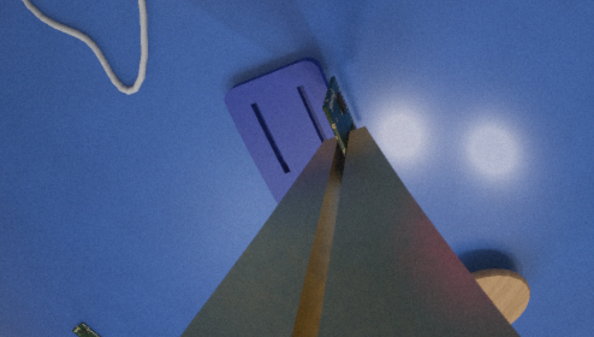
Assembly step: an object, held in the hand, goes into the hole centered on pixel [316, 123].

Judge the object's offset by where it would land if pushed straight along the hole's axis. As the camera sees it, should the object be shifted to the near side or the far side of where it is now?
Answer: the far side
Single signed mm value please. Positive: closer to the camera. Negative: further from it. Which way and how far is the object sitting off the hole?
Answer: 10.4
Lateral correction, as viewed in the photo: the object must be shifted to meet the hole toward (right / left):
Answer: Left
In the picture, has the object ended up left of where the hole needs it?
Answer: No
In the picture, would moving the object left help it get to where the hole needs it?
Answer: Yes
